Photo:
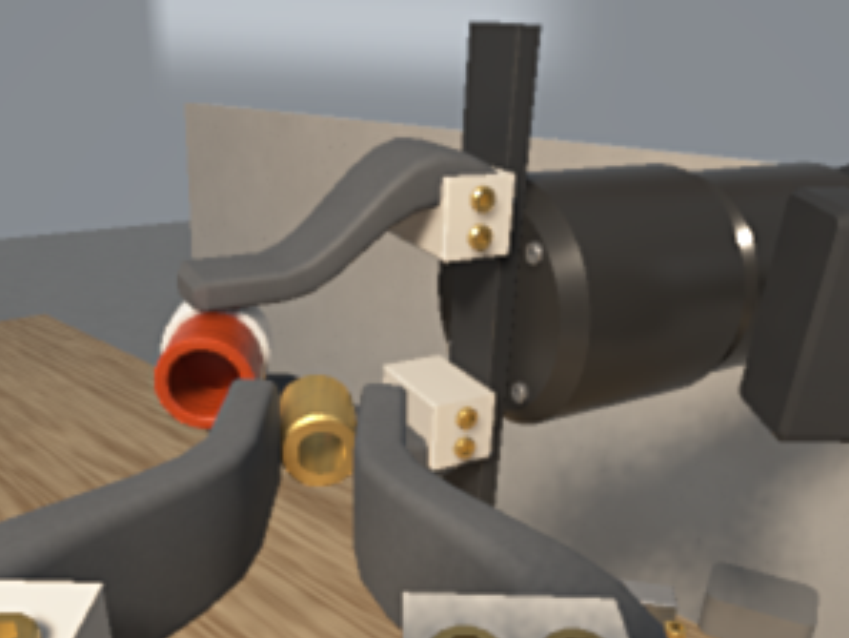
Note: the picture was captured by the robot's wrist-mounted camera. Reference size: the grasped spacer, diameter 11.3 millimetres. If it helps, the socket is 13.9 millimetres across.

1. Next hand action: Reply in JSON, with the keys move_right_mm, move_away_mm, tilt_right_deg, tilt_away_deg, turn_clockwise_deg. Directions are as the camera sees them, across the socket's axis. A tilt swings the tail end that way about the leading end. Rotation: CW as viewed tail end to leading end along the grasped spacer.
{"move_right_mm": -18.9, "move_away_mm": 14.8, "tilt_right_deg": -4, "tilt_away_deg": 1, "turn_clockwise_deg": 0}
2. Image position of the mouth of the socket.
(204, 385)
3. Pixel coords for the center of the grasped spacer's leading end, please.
(316, 408)
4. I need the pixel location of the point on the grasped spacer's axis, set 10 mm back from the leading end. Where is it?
(319, 438)
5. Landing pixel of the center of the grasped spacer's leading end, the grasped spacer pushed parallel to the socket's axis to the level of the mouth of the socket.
(322, 339)
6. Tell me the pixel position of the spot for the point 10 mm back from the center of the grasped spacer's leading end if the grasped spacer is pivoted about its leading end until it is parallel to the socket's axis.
(313, 439)
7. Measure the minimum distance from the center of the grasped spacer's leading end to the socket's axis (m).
0.0240
